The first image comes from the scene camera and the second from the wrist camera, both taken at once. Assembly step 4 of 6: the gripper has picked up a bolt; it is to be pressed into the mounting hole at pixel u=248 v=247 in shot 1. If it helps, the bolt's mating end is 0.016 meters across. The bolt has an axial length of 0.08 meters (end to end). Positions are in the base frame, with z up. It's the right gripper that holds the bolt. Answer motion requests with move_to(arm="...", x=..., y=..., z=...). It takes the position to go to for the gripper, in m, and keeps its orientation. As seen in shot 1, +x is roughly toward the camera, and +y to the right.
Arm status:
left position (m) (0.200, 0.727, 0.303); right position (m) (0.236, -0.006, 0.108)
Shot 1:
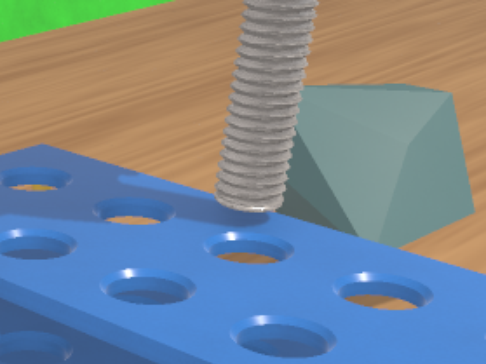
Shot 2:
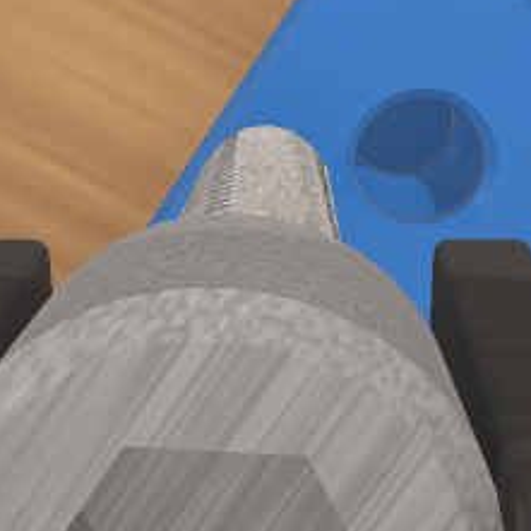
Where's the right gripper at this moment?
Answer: (0.236, -0.006, 0.108)

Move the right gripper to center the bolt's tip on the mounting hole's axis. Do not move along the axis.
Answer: move_to(arm="right", x=0.256, y=-0.007, z=0.108)

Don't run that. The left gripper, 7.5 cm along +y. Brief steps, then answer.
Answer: Now at (0.200, 0.727, 0.303)
Move by (0.000, 0.075, 0.000)
x: 0.200 + 0.000 = 0.200
y: 0.727 + 0.075 = 0.802
z: 0.303 + 0.000 = 0.303
=> move_to(arm="left", x=0.200, y=0.802, z=0.303)
